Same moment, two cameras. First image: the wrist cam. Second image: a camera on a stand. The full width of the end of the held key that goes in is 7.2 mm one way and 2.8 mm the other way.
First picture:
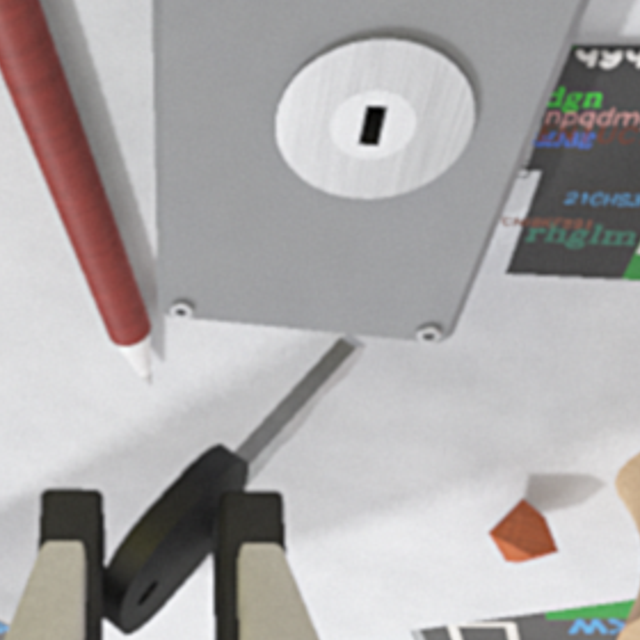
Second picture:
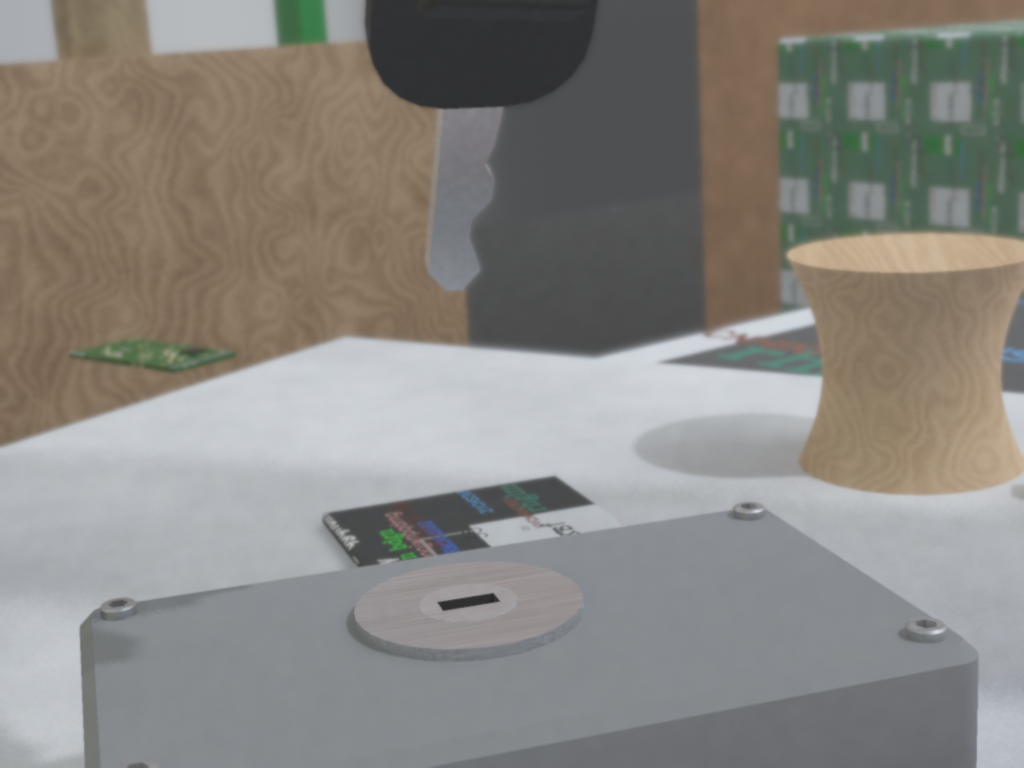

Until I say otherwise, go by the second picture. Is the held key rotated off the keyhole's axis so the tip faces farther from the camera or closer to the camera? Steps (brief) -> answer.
If it were straight, the held key would be seen about 80° from end-on
It's seen about 50° from end-on
Its rear end leans 80 - 50 = 30° closer to the camera, so its tip points farther from the camera
Final answer: farther
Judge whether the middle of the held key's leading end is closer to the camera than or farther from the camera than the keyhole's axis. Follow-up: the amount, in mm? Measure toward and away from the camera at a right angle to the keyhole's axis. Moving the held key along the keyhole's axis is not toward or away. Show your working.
The second picture: tip at (452, 283), keyhole at (468, 602)
The first picture: tip at (356, 344), keyhole at (372, 125)
Let g be the gap along the axis, d the offset away from the second picture's camera, and s the offset to the right in the second picture
s ≈ 0.7 mm
In the second picture it looks 39.8 mm out along the axis: 0.93 g + 0.37 d = 39.8
In the first picture it looks -0.2 mm across the axis (right is positive): 0.94 d - 0.35 s = -0.2
Solving: g = 42.8 mm, d = 0.0 mm
Final answer: 0.0 mm
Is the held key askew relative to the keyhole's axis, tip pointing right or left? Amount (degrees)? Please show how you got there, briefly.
Tip at (452, 283)
30 mm back along its center line: (474, 78)
If it were straight, that would be at (436, 39)
The difference has a component of 33.5 px right
At about 8.56 px/mm, that's 33.5 / 8.56 = 3.9 mm
Its rear end leans asin(3.9 / 30) = 7° that way, so its tip points left
Final answer: left, 7 deg
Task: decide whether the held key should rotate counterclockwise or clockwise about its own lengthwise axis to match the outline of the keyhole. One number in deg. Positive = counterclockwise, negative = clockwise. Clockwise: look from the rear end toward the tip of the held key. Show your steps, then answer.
Across its tip, its midline runs from (444, 283) to (461, 282)
Matched to the keyhole, that would run from (444, 284) to (460, 282)
So it's rolled about 2° clockwise
Final answer: +2
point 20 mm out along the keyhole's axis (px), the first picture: (366, 219)
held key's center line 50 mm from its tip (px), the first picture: (122, 599)
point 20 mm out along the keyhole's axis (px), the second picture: (458, 457)
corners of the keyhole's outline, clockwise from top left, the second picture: (436, 602), (493, 593), (500, 602), (443, 611)
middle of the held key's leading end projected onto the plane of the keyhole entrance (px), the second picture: (473, 601)
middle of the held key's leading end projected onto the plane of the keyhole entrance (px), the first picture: (371, 129)
